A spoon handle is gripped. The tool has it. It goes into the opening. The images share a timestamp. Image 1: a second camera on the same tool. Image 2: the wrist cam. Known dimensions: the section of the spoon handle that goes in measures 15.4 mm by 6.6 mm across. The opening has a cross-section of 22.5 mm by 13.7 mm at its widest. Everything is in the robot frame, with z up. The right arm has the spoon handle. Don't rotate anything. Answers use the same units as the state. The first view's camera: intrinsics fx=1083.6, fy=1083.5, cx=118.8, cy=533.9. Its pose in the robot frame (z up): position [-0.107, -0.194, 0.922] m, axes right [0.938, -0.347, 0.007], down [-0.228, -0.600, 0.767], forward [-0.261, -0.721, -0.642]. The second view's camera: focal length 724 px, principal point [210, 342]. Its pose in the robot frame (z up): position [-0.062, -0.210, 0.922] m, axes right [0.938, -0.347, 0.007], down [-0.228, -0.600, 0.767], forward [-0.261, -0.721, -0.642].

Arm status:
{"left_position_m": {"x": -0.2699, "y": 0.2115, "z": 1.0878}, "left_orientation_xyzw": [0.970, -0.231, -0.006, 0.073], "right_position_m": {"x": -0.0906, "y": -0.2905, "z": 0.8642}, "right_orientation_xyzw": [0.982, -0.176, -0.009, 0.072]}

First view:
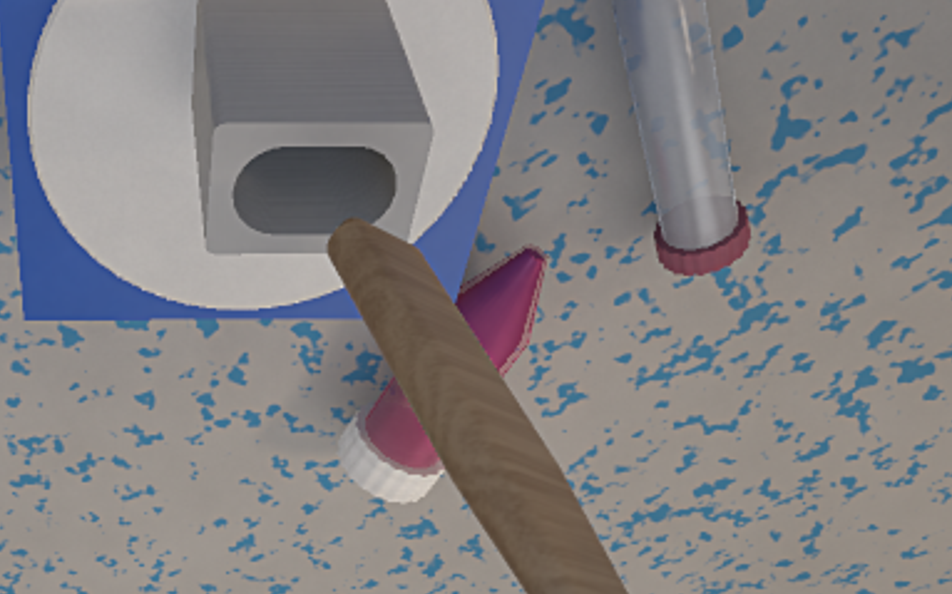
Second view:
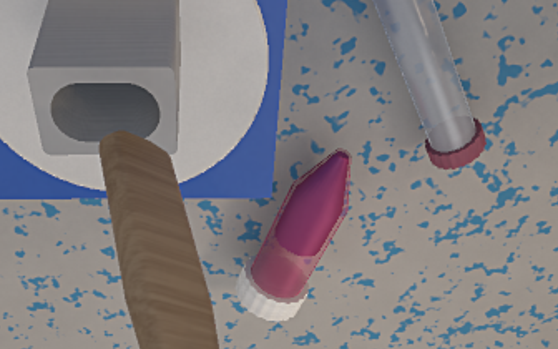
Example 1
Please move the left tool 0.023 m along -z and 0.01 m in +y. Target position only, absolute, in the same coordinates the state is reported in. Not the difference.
{"x": -0.2699, "y": 0.2215, "z": 1.0648}

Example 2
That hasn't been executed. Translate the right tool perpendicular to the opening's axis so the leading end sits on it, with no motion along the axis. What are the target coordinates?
{"x": -0.0956, "y": -0.2868, "z": 0.8642}
